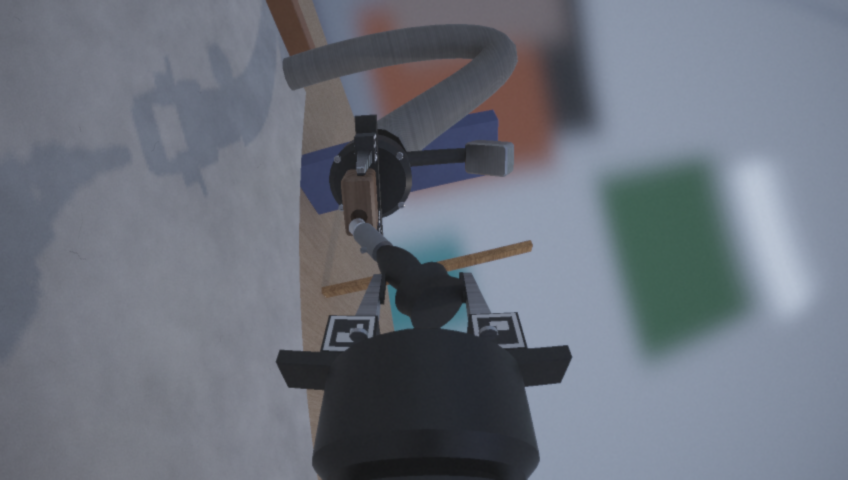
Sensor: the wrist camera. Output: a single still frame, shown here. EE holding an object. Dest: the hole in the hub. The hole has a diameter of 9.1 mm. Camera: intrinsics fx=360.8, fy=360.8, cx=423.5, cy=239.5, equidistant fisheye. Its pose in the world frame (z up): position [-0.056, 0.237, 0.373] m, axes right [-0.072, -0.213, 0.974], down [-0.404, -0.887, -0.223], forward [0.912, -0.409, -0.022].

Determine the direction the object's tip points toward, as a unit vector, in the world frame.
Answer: [0.86, 0.22, -0.46]

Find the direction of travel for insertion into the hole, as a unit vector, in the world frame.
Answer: [1.00, 0.00, 0.00]

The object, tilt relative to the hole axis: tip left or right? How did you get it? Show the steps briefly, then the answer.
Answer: Tip at [356, 226]
50 mm back along its center line: [409, 277]
If it were straight, that would be at [343, 275]
The difference has a component of 66.1 px right
At about 2.58 px/mm, that's 66.1 / 2.58 = 25.6 mm
Its back end leans asin(25.6 / 50) = 31° that way, so its tip points left
Answer: Left

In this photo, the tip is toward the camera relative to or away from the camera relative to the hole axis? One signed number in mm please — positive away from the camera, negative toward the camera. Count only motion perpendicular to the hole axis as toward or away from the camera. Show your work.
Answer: Tip at [356, 226], hole at [358, 217]
Gap along the axis ≈ 13.0 mm
Pushed straight in, it lands at [358, 217]
Its miss has a component of 0.1 px toward the camera
Scale that way ≈ 1.75 px/mm
Offset = 0.1 / 1.75 = 0.1 mm
Answer: -0.1

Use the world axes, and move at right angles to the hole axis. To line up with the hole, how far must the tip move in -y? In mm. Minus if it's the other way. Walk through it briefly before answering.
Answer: Move right ≈ 0.0 mm, along [0.00, -0.51, 0.86]
Move away from the camera ≈ 0.1 mm, along [0.00, -0.86, -0.51]
y: 0.0 × -0.51 + 0.1 × -0.86 = -0.1 mm
Answer: 0.1
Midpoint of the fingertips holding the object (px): [422, 276]
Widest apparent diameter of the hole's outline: 17 px
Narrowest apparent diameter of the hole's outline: 16 px
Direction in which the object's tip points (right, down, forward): [-0.56, -0.44, 0.70]
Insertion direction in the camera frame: [-0.07, -0.40, 0.91]
